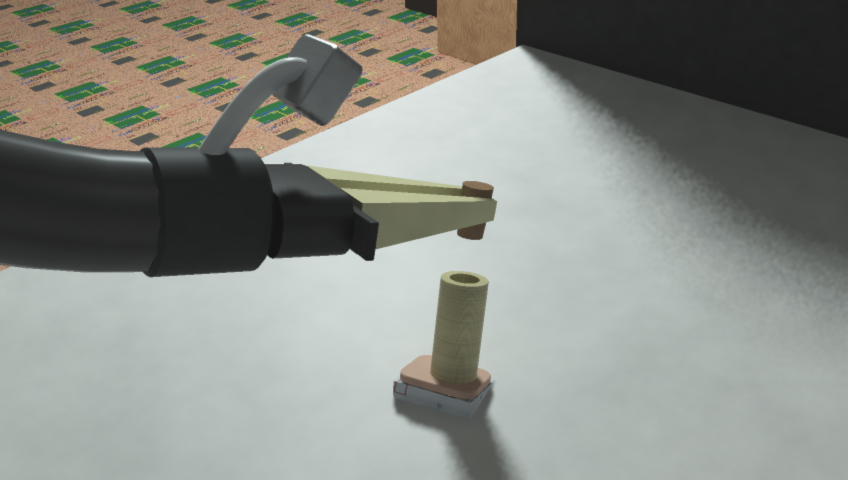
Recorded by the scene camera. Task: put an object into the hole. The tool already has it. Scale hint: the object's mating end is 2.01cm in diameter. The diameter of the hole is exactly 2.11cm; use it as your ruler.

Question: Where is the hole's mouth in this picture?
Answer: (464, 278)
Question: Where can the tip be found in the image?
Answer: (469, 235)
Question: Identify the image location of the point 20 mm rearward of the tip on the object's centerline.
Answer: (474, 207)
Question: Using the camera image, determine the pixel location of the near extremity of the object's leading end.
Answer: (469, 239)
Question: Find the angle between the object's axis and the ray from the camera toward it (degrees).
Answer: 73
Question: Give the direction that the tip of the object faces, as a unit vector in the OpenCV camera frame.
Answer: [-0.14, 0.94, 0.32]
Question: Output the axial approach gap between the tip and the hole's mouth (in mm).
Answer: 31.0
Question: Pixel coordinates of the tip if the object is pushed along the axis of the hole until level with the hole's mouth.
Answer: (464, 278)
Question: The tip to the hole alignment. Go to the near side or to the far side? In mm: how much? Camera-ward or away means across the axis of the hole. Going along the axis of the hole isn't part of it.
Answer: Can't tell exactly from this view: somewhere between 1.0 mm to the near side and 8.0 mm to the far side. I'd look again from closer, or from another side.
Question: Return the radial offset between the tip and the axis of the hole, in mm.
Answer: 0.0
